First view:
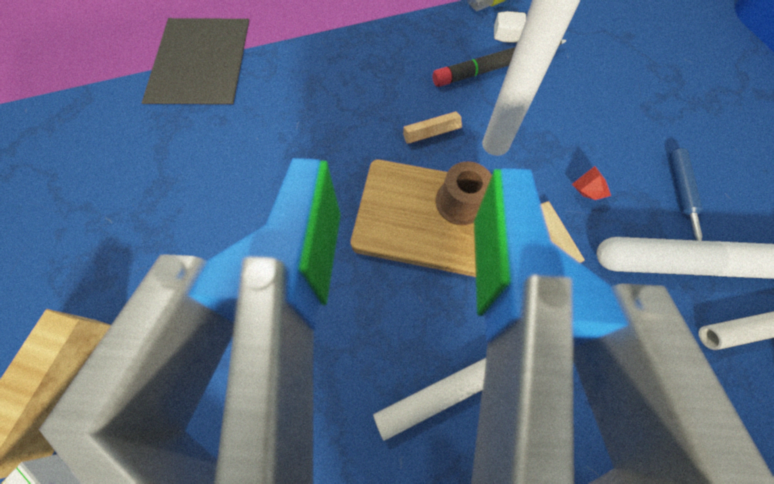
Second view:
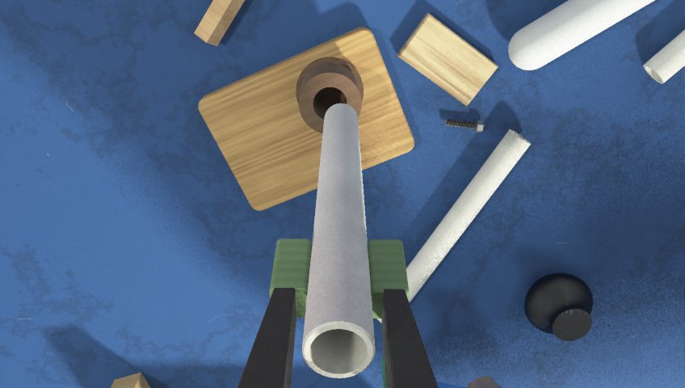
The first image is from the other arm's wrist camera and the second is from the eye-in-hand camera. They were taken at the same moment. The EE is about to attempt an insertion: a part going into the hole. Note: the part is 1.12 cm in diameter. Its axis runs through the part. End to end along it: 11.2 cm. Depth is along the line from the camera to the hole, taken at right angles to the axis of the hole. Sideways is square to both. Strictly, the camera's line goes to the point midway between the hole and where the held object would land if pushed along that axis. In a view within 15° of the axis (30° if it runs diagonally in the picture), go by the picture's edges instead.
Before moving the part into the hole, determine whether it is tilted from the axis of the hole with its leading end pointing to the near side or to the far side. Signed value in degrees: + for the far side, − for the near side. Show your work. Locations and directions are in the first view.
If it were straight, the part would be seen about 40° from end-on
It's seen about 39° from end-on
Its back end leans 40 - 39 = 1° to the near side, so its leading end points to the far side
Answer: 1
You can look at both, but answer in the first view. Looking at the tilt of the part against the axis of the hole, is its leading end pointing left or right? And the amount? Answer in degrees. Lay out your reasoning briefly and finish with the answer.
Leading end at x=496, y=144
50 mm back along its center line: x=539, y=38
If it were straight, that would be at x=547, y=37
The difference has a component of 6.0 px left
At about 3.5 px/mm, that's 6.0 / 3.5 = 1.7 mm
Its back end leans asin(1.7 / 50) = 2° that way, so its leading end points right
Answer: Right, 2°
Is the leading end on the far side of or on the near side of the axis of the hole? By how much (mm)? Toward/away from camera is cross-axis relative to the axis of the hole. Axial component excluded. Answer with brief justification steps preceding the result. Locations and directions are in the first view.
The first view: leading end at x=496, y=144, hole at x=469, y=182
The second view: leading end at x=341, y=119, hole at x=330, y=104
Let g be the gap along the axis, d the offset away from the first view's camera, and s the offset to the right in the first view
s ≈ 3.8 mm
In the first view it looks 18.3 mm out along the axis: 0.56 g + 0.83 d - 0.02 s = 18.3
In the second view it looks 5.2 mm out along the axis: 0.25 g - 0.96 d - 0.12 s = 5.2
Solving: g = 30.0 mm, d = 1.9 mm
Answer: Far side, 1.9 mm
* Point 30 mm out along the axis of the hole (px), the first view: x=485, y=144
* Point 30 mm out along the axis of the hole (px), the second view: x=330, y=127
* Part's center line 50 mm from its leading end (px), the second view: x=340, y=182
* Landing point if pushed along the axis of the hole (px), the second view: x=339, y=97
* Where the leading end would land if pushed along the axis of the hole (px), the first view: x=478, y=181
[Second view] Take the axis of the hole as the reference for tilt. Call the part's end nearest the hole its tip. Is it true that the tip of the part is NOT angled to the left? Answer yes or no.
yes
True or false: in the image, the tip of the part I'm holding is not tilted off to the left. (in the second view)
True
